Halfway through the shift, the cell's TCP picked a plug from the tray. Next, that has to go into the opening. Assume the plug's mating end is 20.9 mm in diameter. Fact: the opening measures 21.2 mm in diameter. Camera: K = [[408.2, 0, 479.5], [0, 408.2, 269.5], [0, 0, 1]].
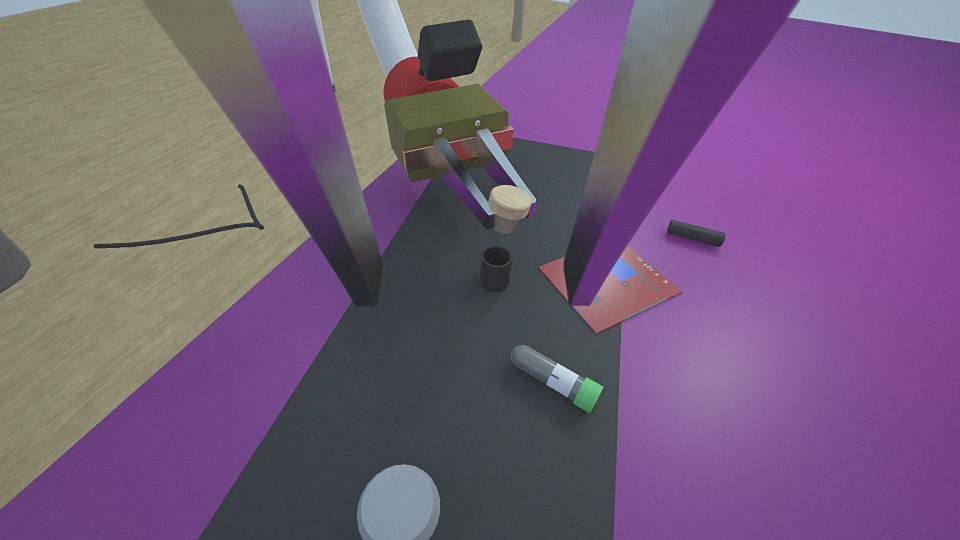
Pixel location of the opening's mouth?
[496, 256]
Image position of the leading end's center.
[502, 226]
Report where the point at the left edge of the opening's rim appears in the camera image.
[483, 254]
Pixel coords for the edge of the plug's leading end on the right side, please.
[513, 228]
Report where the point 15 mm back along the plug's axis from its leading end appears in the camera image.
[507, 210]
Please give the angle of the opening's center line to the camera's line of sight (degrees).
46.3
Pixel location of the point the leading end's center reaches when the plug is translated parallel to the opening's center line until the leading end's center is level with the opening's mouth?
[499, 258]
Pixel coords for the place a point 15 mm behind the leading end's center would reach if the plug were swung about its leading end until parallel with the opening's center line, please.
[504, 210]
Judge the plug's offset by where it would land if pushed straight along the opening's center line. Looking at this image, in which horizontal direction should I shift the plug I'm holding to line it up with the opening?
To the left.
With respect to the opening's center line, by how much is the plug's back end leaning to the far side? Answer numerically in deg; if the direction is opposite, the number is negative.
3.0
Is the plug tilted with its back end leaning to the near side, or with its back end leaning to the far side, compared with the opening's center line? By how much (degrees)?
3.0° to the far side
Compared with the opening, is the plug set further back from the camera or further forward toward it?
Further forward
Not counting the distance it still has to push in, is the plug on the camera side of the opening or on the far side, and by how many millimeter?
On the camera side, 3.0 mm.
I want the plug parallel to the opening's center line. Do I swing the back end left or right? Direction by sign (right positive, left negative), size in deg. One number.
-8.0
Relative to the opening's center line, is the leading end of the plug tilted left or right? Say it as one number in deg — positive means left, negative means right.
8.0
